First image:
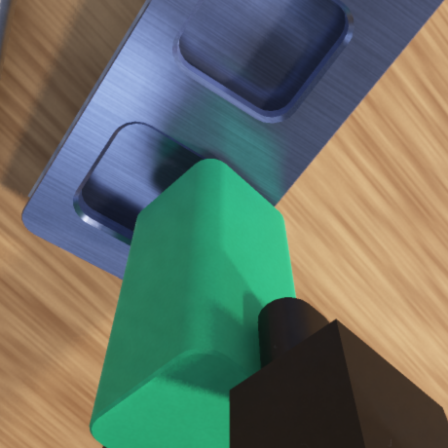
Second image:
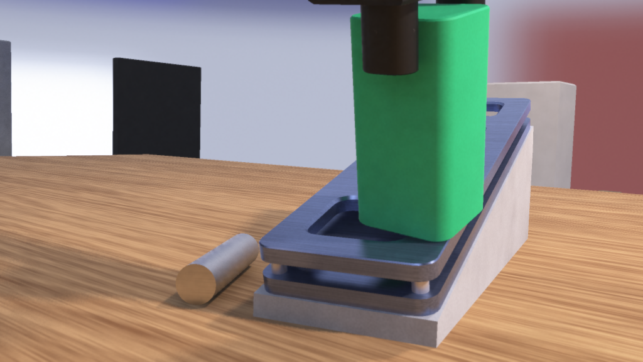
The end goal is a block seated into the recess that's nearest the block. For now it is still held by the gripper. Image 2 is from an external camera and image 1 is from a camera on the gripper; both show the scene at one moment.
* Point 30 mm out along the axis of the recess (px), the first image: (134, 263)
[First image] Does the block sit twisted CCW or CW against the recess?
It sits twisted 12° CW.
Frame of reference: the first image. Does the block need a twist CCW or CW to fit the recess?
It needs a 12° twist CCW.
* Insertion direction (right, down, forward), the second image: [0.08, 0.94, 0.32]
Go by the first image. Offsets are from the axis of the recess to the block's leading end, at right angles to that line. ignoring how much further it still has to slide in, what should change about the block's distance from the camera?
make it closer
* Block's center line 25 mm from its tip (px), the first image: (208, 284)
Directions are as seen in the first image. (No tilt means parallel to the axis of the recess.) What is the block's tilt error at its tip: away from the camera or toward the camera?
The tip is off by 3° toward the camera.
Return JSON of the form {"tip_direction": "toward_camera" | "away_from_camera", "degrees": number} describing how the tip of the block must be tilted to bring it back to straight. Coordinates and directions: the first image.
{"tip_direction": "away_from_camera", "degrees": 3}
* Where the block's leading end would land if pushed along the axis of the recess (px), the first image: (210, 219)
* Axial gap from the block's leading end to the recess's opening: 1.2 mm
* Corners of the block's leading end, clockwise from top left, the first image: (131, 221), (210, 152), (290, 222), (210, 282)
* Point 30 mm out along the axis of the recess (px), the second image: (361, 127)
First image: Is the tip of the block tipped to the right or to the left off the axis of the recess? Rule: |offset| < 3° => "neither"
neither
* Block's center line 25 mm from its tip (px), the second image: (420, 139)
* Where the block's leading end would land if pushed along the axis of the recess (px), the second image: (421, 217)
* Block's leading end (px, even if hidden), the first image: (210, 221)
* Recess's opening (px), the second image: (367, 216)
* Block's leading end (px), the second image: (421, 214)
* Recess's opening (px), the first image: (151, 195)
